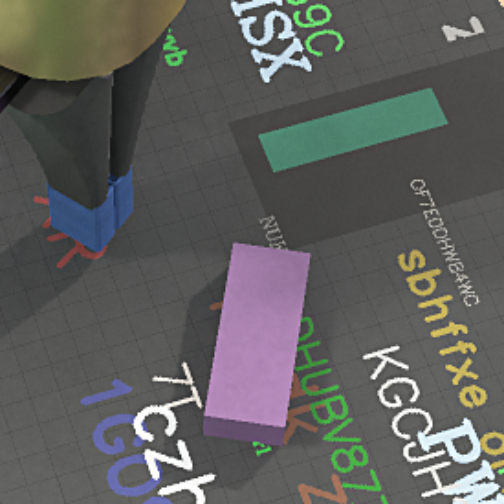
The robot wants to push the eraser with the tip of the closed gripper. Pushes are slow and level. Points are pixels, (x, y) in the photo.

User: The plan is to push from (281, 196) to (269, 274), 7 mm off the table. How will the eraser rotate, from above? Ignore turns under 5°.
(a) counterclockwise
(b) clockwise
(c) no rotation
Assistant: c
